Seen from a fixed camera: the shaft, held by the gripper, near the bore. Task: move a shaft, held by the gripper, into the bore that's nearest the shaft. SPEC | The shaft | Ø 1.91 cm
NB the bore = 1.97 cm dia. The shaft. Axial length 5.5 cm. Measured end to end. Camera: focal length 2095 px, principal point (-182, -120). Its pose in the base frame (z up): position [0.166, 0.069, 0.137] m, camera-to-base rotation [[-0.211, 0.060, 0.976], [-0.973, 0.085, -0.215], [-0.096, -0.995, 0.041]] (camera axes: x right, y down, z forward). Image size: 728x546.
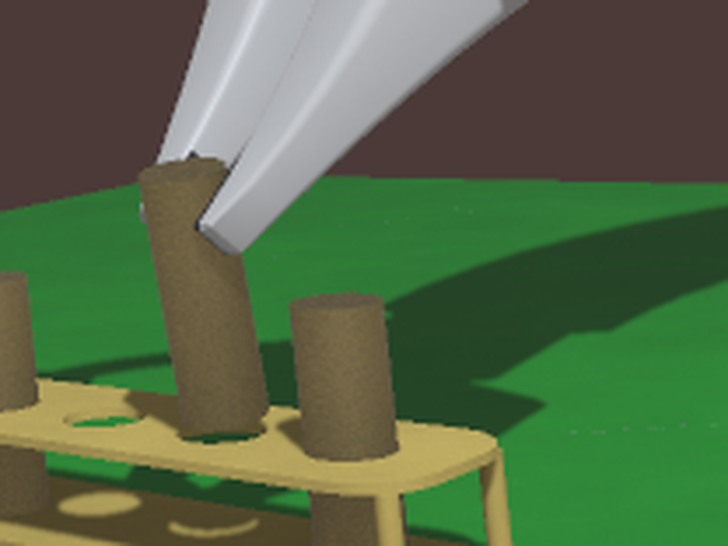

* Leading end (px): (225, 413)
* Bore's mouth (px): (221, 432)
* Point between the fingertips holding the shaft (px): (185, 237)
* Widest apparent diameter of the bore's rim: 91 px
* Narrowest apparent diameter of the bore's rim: 21 px
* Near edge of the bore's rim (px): (222, 443)
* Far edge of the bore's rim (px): (220, 422)
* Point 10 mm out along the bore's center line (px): (216, 386)
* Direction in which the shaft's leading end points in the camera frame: [0.19, 0.98, 0.09]
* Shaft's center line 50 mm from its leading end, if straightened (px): (201, 184)
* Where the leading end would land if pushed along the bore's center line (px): (227, 431)

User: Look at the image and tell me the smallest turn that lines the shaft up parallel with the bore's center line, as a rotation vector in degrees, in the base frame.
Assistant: [7, 6, 0]

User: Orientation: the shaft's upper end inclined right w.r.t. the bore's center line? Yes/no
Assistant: No

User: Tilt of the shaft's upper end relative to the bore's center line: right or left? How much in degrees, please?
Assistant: Left, 4 degrees

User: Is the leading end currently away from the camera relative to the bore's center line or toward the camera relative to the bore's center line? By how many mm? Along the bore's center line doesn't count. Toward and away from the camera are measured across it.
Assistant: Unclear from this view: probably between 7 mm toward and 7 mm away. I'd look again from closer, or from another side.

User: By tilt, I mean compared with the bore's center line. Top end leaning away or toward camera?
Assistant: toward

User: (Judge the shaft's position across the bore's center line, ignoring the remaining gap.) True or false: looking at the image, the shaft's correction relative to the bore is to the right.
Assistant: False

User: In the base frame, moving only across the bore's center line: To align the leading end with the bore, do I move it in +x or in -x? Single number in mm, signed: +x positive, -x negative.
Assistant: 0
